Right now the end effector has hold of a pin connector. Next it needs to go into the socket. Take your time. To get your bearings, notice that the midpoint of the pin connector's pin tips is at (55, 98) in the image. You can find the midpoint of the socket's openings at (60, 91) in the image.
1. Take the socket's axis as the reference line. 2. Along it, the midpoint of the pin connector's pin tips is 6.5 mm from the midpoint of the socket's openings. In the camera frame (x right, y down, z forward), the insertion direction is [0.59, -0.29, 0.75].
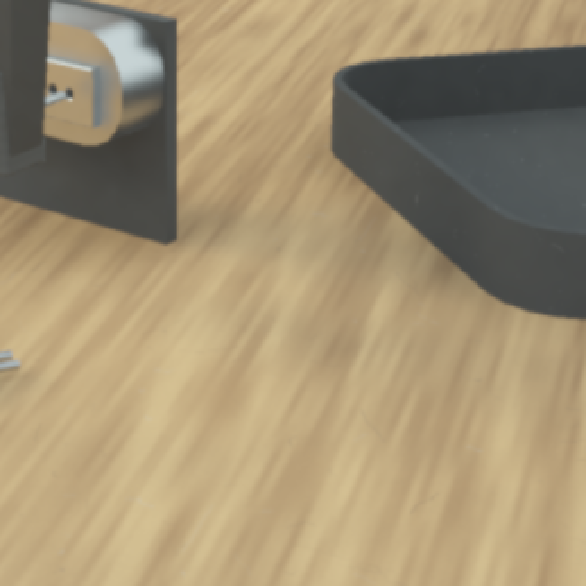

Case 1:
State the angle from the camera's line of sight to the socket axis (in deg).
45°

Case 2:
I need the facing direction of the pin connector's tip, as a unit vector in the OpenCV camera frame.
[0.58, -0.34, 0.74]

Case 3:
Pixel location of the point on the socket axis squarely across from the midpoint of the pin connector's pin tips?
(41, 97)

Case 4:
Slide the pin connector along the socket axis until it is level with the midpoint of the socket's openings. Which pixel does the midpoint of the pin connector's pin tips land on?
(74, 91)

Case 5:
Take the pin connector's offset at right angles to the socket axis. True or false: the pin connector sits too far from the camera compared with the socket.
False

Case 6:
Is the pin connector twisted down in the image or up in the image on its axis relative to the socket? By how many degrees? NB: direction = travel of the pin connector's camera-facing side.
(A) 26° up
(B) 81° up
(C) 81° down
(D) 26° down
A

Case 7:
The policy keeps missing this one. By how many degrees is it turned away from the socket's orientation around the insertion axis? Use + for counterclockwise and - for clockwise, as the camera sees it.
26°
